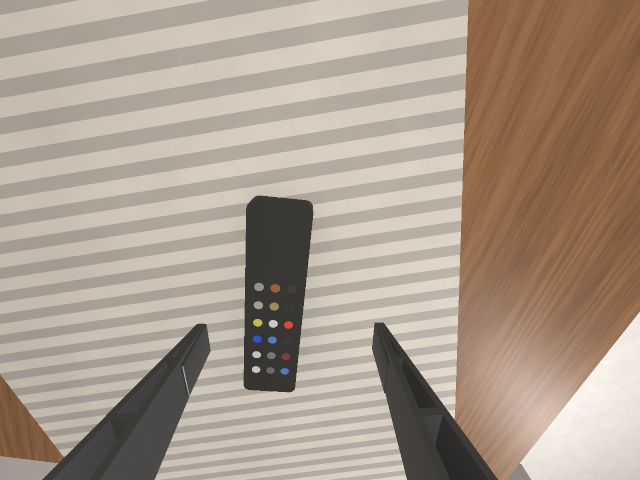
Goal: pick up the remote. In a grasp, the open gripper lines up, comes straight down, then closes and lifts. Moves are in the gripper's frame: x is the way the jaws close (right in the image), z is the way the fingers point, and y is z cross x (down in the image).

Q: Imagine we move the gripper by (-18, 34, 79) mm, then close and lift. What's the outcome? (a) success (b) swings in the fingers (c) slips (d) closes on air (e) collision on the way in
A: a

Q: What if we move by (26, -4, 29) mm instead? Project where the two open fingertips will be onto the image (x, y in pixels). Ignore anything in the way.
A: (269, 297) and (406, 297)

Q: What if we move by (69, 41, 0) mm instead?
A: (345, 396) and (489, 394)
